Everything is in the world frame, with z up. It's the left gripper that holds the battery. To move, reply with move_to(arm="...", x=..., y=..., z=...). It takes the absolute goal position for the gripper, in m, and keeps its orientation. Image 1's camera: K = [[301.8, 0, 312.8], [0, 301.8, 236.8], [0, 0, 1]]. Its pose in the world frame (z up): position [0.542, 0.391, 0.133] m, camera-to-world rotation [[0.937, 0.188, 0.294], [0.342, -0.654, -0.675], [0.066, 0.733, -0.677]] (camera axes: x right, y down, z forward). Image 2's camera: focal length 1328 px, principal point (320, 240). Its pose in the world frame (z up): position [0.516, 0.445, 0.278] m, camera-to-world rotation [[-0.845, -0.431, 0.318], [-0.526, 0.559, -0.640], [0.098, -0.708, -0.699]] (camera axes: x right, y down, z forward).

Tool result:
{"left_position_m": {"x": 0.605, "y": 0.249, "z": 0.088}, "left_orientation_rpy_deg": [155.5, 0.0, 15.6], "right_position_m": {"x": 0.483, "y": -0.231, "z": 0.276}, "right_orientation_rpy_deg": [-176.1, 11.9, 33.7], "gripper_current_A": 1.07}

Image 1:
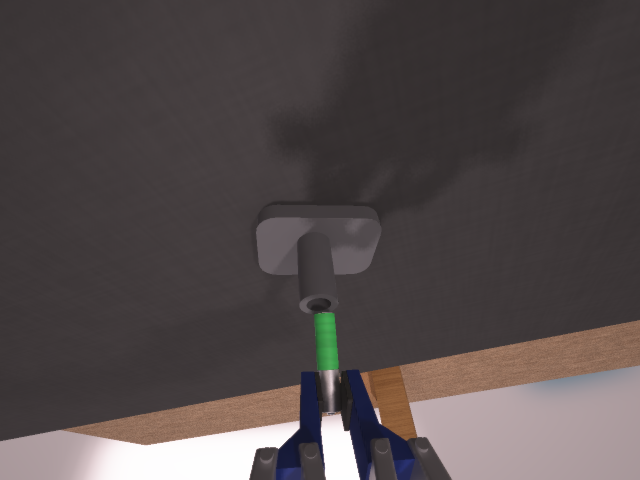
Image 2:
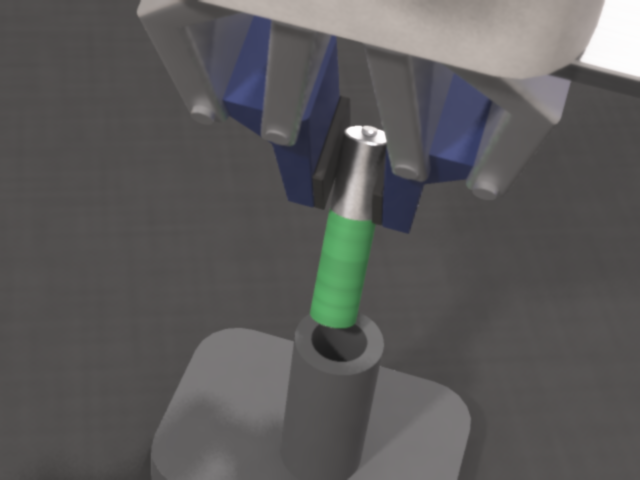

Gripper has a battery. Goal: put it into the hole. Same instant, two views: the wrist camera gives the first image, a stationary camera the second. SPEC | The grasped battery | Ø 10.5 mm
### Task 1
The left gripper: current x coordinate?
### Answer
0.605
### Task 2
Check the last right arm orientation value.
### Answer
[-176.1, 11.9, 33.7]
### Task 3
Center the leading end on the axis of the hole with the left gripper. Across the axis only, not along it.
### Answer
move_to(arm="left", x=0.602, y=0.251, z=0.088)
